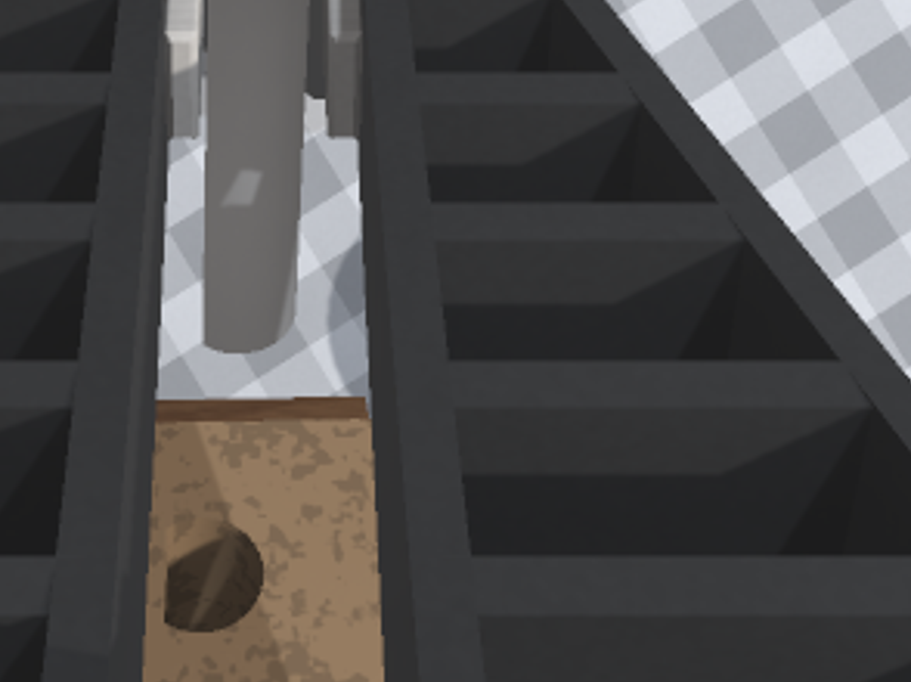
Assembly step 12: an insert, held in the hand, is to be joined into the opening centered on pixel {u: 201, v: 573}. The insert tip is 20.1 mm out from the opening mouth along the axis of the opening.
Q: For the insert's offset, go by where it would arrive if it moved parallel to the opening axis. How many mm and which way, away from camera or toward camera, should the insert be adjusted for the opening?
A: 12.5 mm toward the camera.
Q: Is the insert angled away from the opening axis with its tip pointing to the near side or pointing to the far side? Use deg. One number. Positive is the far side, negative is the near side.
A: -2
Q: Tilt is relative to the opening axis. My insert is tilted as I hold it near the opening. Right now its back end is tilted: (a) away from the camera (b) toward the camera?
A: a
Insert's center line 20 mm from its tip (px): (241,140)
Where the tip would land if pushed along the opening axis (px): (238,454)
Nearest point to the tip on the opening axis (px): (198,423)
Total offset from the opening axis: 13.0 mm
